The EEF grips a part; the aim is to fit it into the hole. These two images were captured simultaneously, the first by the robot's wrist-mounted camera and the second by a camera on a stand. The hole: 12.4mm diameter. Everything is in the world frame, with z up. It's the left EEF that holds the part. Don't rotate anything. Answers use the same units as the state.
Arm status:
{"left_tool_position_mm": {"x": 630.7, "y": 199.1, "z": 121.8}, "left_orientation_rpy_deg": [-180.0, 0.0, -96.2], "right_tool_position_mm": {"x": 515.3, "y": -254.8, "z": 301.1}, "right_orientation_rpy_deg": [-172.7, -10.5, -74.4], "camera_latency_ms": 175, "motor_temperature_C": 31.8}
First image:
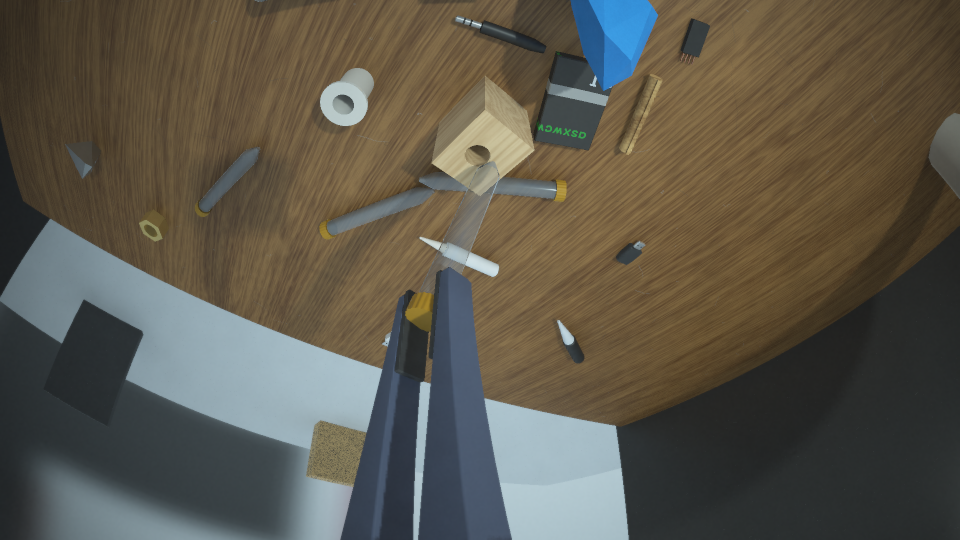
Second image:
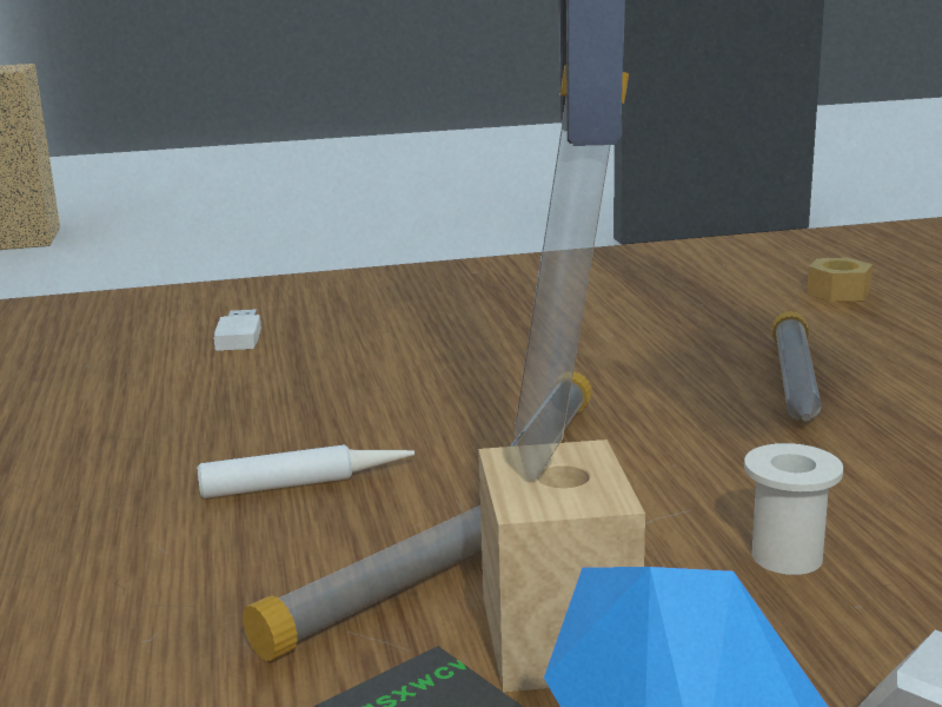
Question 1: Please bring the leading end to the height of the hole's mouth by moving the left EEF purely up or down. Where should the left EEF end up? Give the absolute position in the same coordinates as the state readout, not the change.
{"x": 630.7, "y": 199.1, "z": 120.2}
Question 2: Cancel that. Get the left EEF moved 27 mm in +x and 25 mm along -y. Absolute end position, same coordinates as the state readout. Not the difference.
{"x": 657.7, "y": 174.1, "z": 121.8}
